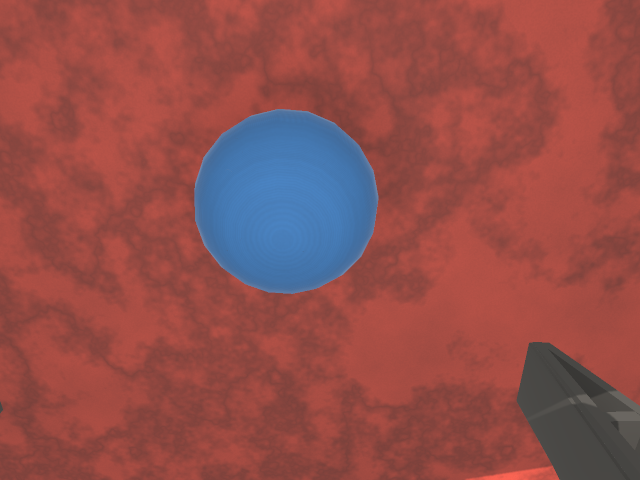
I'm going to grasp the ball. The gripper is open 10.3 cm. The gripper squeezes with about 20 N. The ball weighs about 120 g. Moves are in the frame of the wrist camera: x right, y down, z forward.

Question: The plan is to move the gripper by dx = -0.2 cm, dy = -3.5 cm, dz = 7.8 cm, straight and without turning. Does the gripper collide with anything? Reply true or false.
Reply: false

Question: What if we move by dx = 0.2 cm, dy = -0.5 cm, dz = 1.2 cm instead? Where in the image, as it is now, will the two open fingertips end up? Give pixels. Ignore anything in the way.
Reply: (39, 339) and (505, 333)

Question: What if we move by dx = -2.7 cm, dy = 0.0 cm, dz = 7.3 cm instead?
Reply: (60, 318) and (355, 314)

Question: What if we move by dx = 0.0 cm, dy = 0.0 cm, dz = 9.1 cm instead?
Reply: (156, 310) and (422, 306)
